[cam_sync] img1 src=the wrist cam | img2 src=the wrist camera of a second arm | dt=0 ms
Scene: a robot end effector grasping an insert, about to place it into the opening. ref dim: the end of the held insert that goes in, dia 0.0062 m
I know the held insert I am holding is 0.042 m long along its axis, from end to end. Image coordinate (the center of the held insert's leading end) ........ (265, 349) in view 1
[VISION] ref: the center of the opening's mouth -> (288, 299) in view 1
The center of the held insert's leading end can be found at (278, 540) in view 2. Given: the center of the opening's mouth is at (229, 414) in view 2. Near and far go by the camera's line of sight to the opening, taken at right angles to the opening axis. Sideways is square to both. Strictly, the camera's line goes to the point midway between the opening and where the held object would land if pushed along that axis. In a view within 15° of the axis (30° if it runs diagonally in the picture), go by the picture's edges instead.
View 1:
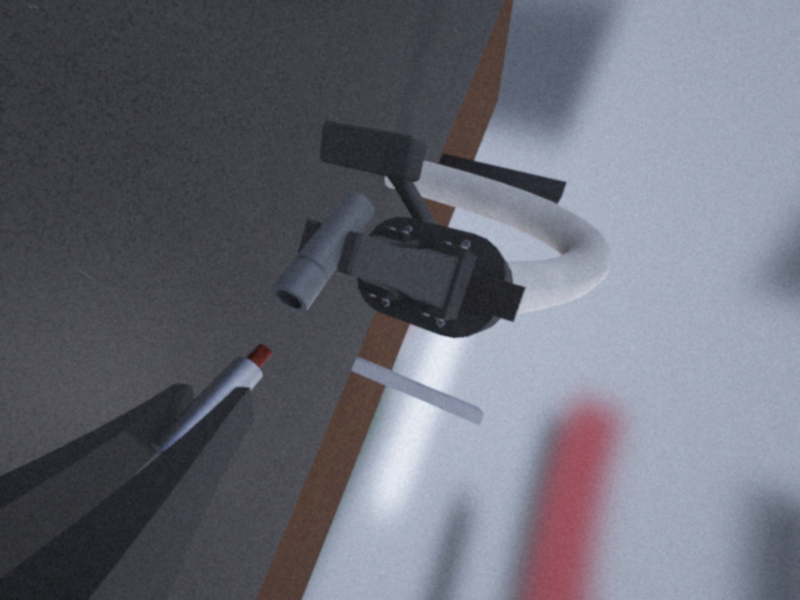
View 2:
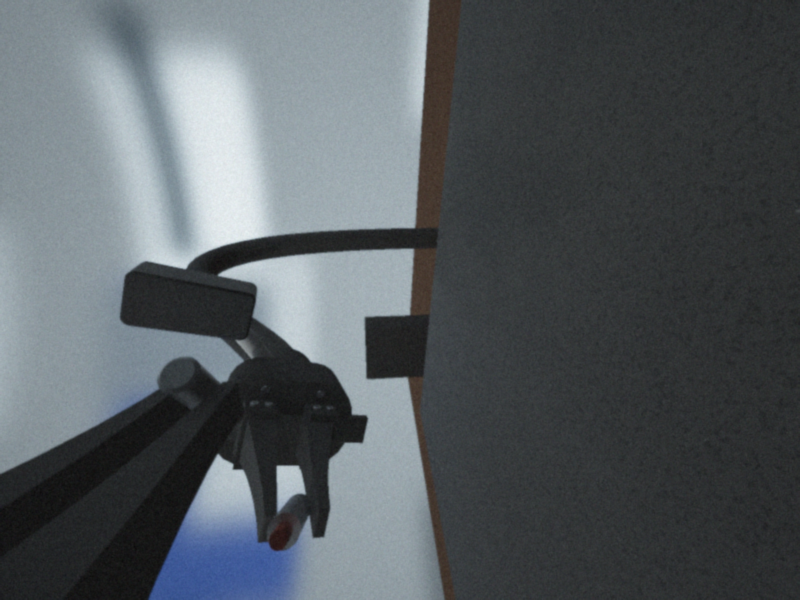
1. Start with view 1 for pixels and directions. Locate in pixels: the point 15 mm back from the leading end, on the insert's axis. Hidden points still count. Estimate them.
(236, 380)
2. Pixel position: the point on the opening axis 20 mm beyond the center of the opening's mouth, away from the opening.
(239, 365)
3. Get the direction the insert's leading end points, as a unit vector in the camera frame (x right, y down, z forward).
[0.35, -0.60, 0.72]
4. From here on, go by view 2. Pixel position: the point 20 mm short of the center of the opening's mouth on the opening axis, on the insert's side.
(245, 426)
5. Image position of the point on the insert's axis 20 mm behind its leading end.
(289, 522)
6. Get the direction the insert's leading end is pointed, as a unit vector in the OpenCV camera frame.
[0.14, -0.35, -0.93]
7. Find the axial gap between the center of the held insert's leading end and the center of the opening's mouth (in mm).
2.0
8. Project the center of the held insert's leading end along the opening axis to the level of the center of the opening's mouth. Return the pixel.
(276, 540)
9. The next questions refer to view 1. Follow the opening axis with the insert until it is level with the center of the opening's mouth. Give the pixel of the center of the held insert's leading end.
(268, 345)
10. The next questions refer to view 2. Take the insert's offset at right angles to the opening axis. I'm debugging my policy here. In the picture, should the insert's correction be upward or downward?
Upward
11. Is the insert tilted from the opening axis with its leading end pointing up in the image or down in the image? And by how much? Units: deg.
11.8° down
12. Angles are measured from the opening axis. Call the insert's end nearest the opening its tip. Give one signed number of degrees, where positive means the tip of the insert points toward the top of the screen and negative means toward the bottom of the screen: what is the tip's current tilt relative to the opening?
-11.8
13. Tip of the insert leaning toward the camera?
Yes
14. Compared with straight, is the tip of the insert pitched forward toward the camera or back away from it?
The tip is pitched forward toward the camera.
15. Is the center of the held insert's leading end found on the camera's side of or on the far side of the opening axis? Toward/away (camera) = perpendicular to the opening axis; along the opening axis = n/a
camera's side
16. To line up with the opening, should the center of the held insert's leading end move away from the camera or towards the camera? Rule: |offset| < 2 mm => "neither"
away
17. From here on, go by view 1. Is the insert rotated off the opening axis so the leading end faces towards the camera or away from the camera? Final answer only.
away
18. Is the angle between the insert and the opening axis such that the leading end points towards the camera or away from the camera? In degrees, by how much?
11.9° away
